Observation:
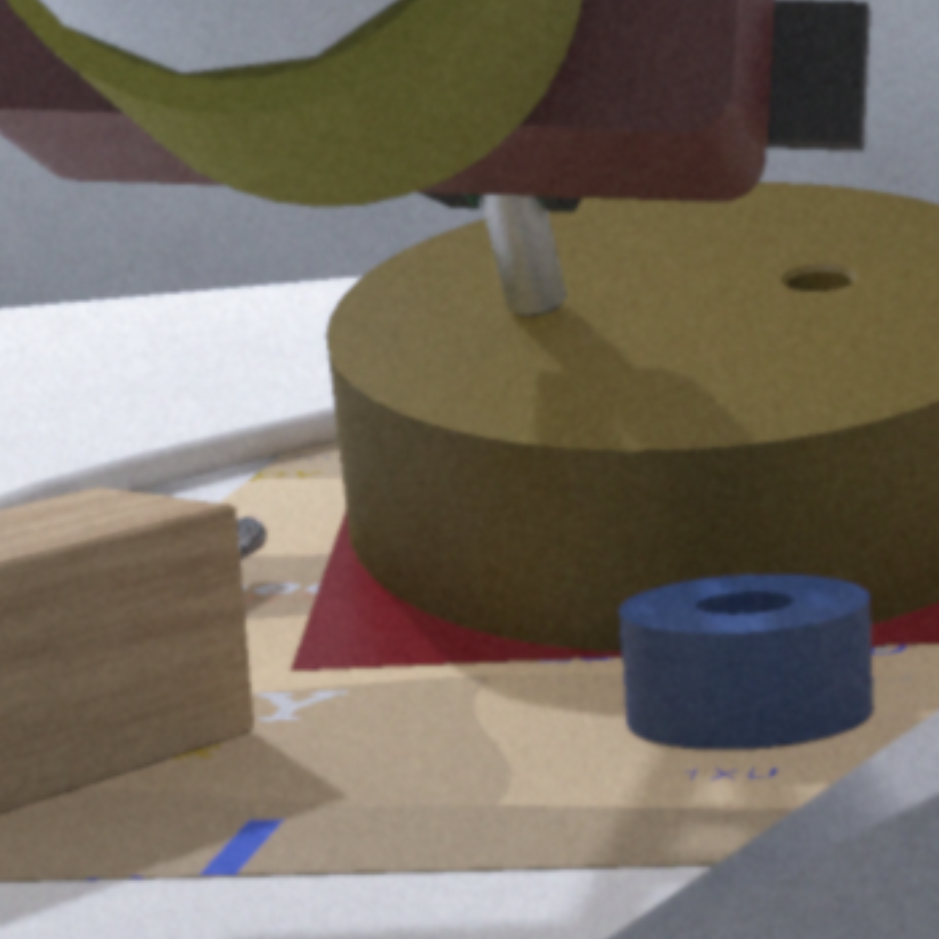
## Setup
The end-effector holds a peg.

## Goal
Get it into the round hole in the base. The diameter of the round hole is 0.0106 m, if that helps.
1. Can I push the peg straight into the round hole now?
Not yet. Tilt the peg's rear end 7° right and 2° away from the camera, pivoting on its tip. Move the peg 44.0 mm right and 6.1 mm away from the camera. Then guide it straight in.
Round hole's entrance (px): (819, 277)
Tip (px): (538, 306)
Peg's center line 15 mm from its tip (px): (517, 218)
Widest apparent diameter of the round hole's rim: 66 px
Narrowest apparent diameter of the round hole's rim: 24 px
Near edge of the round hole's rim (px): (821, 289)
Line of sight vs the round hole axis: 69°
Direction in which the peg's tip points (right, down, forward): [0.13, 0.88, 0.46]
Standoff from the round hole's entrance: 0.7 mm
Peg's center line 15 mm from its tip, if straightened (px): (530, 215)
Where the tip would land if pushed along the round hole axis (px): (538, 310)
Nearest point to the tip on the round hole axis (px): (818, 273)
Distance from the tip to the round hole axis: 44.4 mm
